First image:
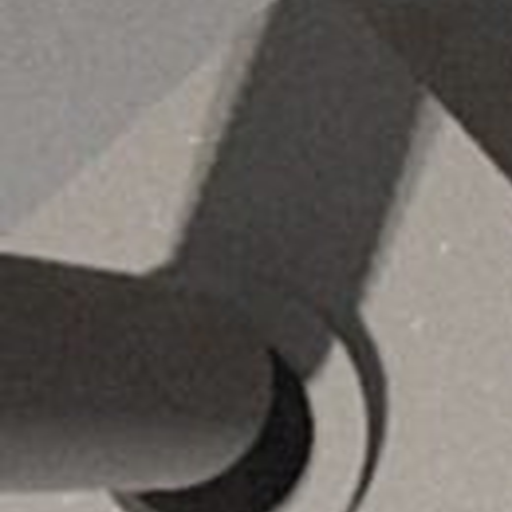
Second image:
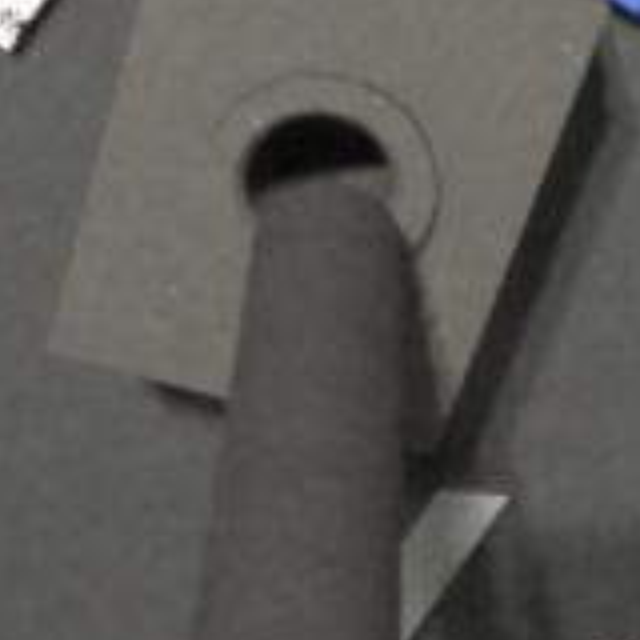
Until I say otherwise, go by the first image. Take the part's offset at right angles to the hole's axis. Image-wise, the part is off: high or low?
High
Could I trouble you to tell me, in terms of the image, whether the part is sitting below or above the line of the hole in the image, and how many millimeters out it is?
Above, 5.0 mm
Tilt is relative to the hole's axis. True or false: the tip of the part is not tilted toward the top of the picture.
True
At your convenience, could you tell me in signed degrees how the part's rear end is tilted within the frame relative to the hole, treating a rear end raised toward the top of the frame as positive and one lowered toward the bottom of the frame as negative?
+4°
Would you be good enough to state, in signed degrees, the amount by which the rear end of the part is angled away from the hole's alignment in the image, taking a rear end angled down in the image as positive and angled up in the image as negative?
-4°
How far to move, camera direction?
1.3 mm away from the camera.
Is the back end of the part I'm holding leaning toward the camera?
Yes.
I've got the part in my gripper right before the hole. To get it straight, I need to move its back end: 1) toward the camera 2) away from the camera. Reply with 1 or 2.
2
